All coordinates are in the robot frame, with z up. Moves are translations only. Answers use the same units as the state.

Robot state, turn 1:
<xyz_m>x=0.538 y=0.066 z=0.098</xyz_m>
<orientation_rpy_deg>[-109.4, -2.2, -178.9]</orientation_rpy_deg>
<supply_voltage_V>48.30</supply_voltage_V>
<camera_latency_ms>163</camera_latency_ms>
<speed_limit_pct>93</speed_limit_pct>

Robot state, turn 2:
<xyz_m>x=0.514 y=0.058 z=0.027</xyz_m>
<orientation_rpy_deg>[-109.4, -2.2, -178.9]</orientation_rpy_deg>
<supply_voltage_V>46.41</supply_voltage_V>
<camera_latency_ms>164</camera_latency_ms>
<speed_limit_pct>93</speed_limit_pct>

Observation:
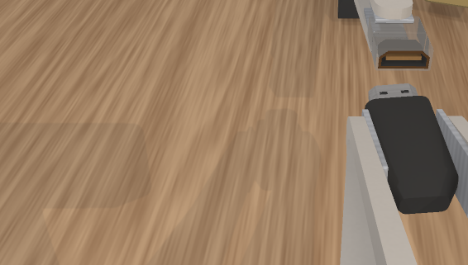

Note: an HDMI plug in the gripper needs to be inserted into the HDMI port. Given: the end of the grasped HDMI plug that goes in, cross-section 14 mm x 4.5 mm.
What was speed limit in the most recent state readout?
93%
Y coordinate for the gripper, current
0.058 m
